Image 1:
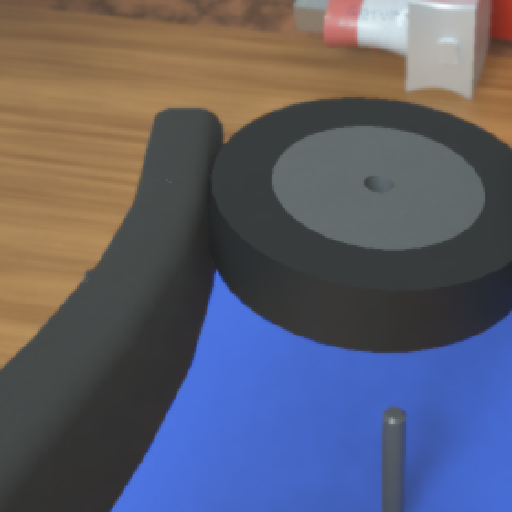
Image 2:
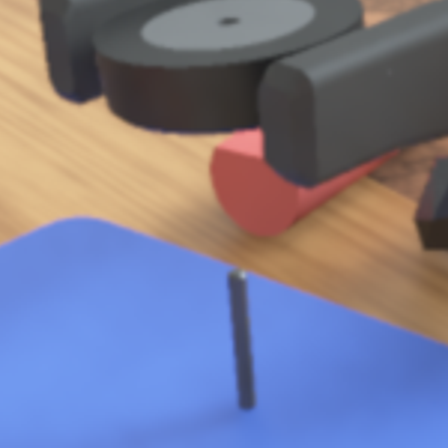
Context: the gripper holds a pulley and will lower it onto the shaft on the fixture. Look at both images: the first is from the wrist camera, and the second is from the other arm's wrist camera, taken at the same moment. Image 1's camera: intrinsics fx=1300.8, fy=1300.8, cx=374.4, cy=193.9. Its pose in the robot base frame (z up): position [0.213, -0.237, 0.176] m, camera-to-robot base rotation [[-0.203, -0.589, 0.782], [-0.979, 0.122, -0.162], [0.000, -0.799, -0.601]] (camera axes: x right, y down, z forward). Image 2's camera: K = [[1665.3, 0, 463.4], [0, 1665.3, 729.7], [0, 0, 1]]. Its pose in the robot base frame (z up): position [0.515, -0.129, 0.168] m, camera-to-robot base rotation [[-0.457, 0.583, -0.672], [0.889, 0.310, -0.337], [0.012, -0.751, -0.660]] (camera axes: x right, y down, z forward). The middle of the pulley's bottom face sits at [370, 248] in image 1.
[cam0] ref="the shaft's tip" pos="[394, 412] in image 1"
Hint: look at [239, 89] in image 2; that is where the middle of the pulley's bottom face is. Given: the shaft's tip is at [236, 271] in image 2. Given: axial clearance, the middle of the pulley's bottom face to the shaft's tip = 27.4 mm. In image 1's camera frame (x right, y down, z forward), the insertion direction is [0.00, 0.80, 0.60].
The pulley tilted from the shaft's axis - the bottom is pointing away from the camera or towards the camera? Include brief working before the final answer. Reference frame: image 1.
If it were straight, the pulley would be seen about 51° from end-on
It's seen about 53° from end-on
Its rear end leans 53 - 51 = 2° away from the camera, so its bottom points towards the camera
Answer: Towards
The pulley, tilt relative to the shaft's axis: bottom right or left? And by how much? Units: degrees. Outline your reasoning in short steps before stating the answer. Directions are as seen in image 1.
Bottom at [370, 248]
10 mm back along its center line: [379, 176]
If it were straight, that would be at [370, 177]
The difference has a component of 9.1 px right
At about 9.19 px/mm, that's 9.1 / 9.19 = 1.0 mm
Its rear end leans asin(1.0 / 10) = 6° that way, so its bottom points left
Answer: 6° left
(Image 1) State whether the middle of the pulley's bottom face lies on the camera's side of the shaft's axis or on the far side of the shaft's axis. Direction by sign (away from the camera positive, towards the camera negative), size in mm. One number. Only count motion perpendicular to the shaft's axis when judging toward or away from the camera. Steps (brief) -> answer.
Image 1: bottom at [370, 248], shaft at [394, 412]
Image 2: bottom at [239, 89], shaft at [236, 271]
Let g be the gap along the axis, d the offset away from image 1's camera, and s the offset to the right in image 1
s ≈ -2.9 mm
In image 1 it looks 18.3 mm out along the axis: 0.69 g + 0.73 d + 0.01 s = 18.3
In image 2 it looks 23.9 mm out along the axis: 0.9 g - 0.29 d + 0.32 s = 23.9
Solving: g = 27.3 mm, d = -0.7 mm
Answer: -0.7
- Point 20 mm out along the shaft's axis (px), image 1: [396, 293]
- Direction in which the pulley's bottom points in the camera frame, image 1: [-0.10, 0.81, 0.57]
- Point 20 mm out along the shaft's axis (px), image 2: [225, 138]
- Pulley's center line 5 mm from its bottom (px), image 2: [233, 52]
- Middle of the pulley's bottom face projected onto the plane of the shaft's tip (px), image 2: [253, 275]
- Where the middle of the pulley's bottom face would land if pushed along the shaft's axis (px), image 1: [371, 416]
